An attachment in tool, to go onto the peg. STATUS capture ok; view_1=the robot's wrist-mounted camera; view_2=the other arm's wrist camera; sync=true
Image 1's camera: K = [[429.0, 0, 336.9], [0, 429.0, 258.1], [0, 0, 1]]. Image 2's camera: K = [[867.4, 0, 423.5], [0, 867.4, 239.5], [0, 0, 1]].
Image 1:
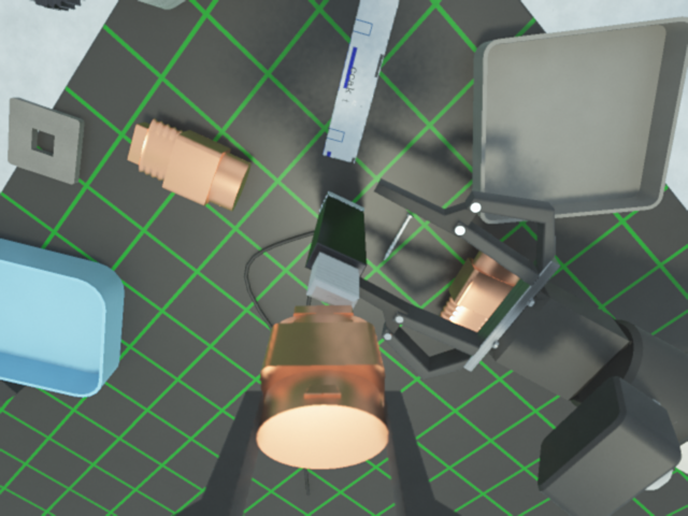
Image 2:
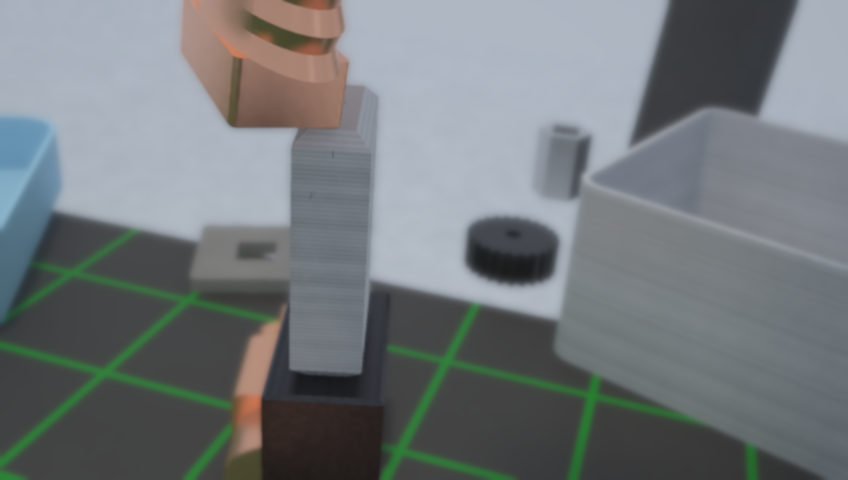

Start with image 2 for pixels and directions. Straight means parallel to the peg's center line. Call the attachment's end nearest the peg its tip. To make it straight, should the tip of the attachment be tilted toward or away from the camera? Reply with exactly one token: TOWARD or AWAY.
TOWARD
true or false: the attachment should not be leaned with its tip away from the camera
true
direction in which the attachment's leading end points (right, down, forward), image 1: [-0.03, -0.32, 0.95]
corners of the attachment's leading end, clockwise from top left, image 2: (178,51), (275,55), (342,129), (228,129)
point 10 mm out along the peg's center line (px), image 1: (331,309)
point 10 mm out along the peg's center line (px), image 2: (341,26)
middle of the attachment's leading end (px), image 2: (255,88)
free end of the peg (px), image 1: (332,298)
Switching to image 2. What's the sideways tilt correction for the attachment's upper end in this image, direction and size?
Left, 6°
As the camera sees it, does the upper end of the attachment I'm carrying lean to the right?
Yes
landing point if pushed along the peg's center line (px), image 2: (255,100)
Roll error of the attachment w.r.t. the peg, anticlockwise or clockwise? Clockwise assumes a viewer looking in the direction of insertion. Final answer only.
anticlockwise
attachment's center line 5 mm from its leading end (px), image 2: (258,49)
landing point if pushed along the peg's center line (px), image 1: (323,316)
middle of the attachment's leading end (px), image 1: (323,318)
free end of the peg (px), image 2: (339,104)
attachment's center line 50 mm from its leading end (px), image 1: (323,381)
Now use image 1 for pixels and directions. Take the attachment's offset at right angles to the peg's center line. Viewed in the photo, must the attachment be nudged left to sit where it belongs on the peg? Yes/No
No
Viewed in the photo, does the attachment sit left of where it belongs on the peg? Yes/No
Yes
